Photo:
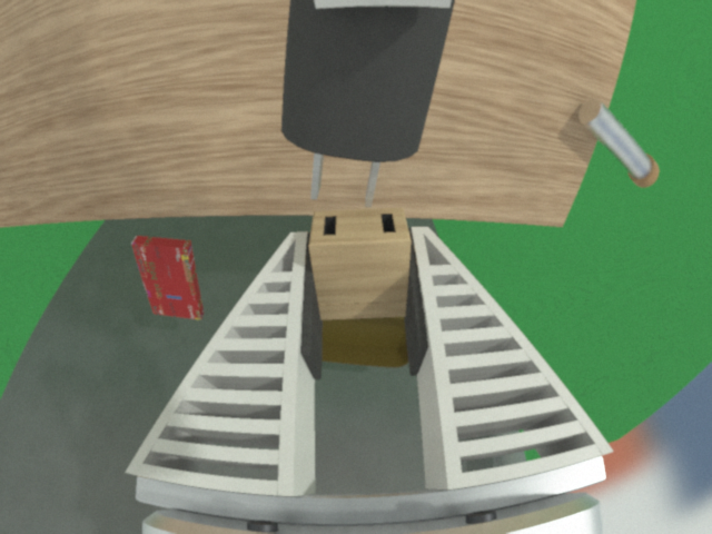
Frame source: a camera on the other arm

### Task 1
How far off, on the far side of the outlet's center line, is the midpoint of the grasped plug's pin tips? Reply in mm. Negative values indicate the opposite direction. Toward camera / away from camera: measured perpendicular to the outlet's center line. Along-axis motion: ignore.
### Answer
9.8
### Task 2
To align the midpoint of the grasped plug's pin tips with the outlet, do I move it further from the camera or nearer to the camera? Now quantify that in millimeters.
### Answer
9.8 mm nearer
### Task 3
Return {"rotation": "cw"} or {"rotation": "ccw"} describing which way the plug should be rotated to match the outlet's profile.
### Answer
{"rotation": "ccw"}
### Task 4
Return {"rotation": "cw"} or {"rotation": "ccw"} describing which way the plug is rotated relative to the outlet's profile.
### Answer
{"rotation": "cw"}
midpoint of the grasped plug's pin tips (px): [342, 197]
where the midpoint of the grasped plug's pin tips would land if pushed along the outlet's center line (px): [342, 202]
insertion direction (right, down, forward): [0.04, 0.75, 0.66]
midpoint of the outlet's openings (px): [359, 224]
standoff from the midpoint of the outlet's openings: 1.5 mm
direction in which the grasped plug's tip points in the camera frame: [-0.14, 0.70, 0.69]
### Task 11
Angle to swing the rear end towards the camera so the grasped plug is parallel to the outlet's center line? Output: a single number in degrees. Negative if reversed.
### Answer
-4
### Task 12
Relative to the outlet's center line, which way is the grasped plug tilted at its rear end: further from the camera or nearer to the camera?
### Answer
nearer
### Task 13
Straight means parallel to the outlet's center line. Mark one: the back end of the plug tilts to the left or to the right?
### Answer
right
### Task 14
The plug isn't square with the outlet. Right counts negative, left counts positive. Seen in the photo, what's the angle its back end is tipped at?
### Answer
-10°
